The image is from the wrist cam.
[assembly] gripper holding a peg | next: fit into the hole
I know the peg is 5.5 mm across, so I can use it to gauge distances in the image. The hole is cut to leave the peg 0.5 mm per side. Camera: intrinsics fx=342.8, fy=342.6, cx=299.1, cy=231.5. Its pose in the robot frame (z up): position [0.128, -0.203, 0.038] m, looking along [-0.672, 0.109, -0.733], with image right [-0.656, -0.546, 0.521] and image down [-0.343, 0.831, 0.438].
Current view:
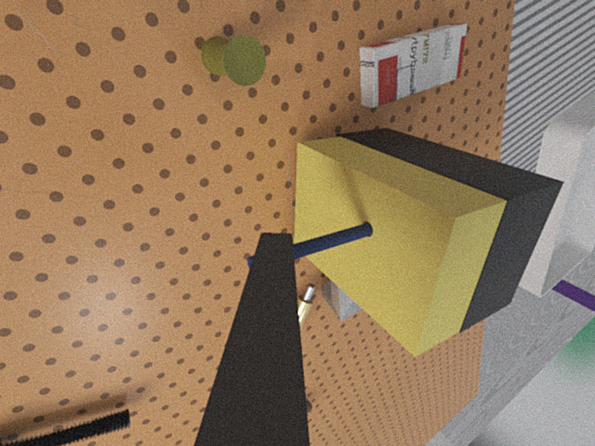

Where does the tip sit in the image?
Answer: [367, 229]

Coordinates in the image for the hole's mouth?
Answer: [367, 229]

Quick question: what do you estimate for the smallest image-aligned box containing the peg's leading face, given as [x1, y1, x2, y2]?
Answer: [363, 222, 372, 236]

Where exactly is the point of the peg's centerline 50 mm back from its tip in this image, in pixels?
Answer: [253, 263]

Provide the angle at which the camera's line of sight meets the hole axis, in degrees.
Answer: 51.2 degrees

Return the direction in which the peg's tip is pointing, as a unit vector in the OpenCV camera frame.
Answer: [0.85, -0.23, 0.47]

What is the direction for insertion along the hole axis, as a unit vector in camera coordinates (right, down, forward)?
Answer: [0.85, -0.23, 0.47]

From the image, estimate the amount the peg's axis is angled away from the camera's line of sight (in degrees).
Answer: 51.2 degrees

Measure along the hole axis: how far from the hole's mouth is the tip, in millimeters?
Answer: 0.1 mm

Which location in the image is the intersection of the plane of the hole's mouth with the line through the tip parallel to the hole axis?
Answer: [368, 229]

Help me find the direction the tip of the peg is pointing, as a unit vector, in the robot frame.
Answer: [-0.79, -0.61, 0.00]

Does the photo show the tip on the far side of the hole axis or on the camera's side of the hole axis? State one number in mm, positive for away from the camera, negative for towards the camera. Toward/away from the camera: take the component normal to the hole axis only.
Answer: -0.2

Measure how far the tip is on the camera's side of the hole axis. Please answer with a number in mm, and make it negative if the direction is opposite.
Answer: 0.2

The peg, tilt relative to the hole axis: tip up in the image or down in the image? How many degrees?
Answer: 0.0 degrees

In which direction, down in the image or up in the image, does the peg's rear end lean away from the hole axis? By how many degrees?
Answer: 0.0 degrees

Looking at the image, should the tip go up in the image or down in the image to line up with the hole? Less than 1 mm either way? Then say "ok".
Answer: ok

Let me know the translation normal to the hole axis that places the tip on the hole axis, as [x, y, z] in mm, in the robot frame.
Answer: [0.0, 0.0, -0.3]
